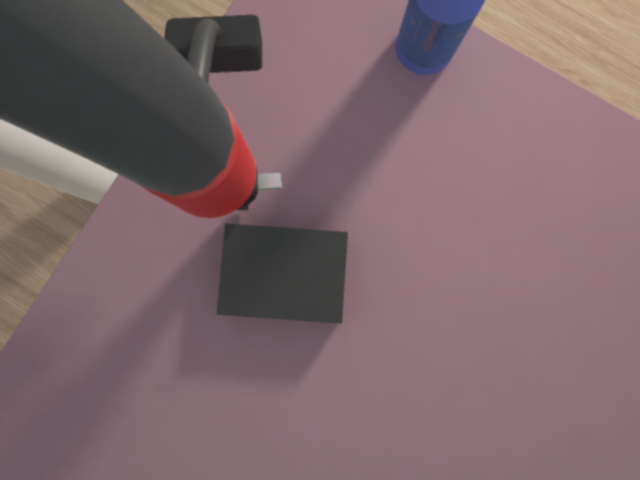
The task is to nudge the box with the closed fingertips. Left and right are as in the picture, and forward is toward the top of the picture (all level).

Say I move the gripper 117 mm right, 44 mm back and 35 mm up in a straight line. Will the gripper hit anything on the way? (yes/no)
yes
